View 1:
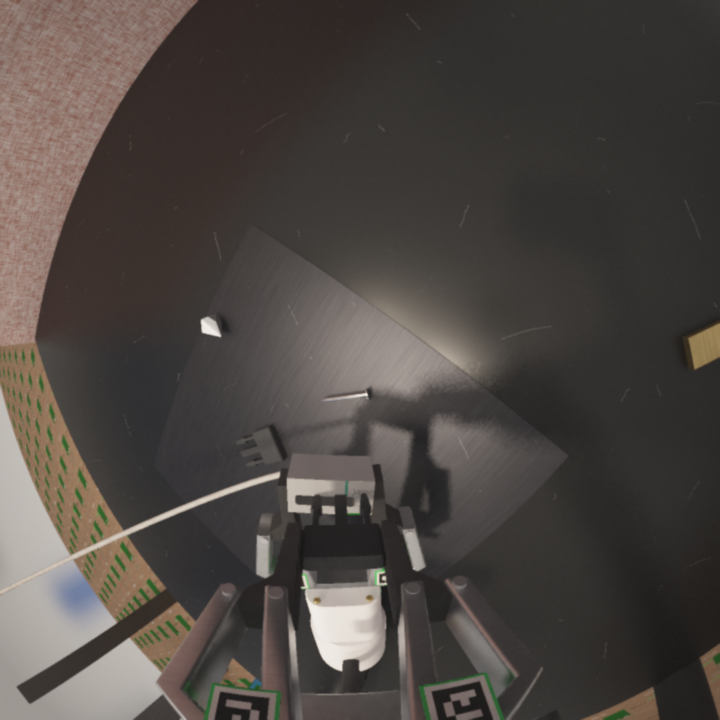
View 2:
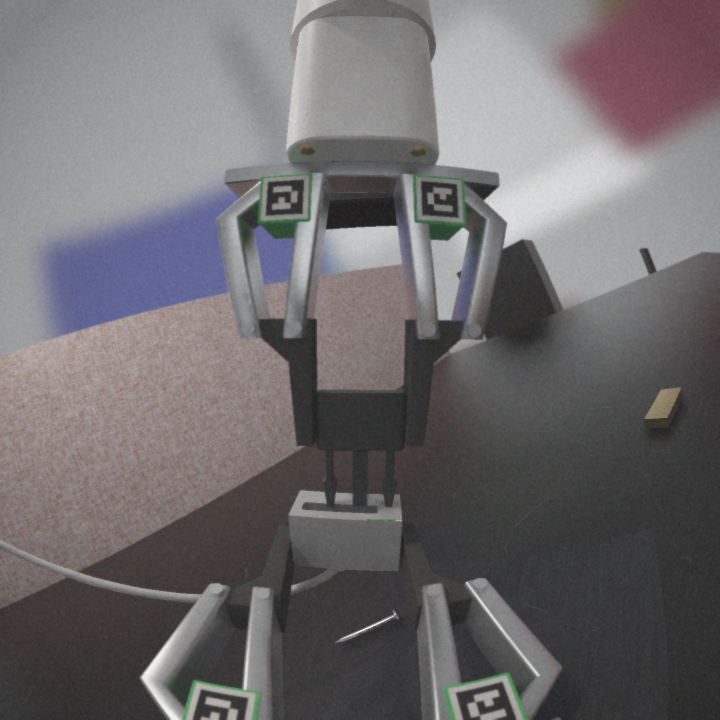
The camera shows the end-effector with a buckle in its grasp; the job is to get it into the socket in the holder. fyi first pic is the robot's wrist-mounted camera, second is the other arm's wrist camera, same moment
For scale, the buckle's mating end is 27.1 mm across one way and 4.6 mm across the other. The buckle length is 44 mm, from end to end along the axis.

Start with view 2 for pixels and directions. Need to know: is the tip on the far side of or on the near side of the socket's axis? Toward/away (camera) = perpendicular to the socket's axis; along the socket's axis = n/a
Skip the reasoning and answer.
far side
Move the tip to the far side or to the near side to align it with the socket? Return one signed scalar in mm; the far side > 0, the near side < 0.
-2.0
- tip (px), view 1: (340, 497)
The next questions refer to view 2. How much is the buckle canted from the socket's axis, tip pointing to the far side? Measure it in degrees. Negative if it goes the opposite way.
0
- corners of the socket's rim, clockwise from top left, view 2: (304, 501), (378, 505), (378, 513), (300, 509)
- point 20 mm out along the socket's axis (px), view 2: (339, 460)
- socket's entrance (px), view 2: (339, 508)
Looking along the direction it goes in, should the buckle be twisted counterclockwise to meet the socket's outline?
No.
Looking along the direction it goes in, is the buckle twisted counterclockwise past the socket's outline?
Yes.
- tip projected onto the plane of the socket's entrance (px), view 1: (340, 497)
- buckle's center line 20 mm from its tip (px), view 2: (360, 456)
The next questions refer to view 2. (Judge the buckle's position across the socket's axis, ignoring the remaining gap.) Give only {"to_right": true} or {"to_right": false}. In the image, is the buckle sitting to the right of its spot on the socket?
{"to_right": true}
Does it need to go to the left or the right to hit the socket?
left
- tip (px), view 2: (359, 504)
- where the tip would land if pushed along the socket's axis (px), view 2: (359, 505)
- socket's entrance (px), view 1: (325, 501)
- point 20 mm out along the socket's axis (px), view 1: (324, 528)
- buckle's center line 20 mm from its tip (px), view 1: (341, 524)
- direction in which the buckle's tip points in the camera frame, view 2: [-0.01, 0.99, 0.11]
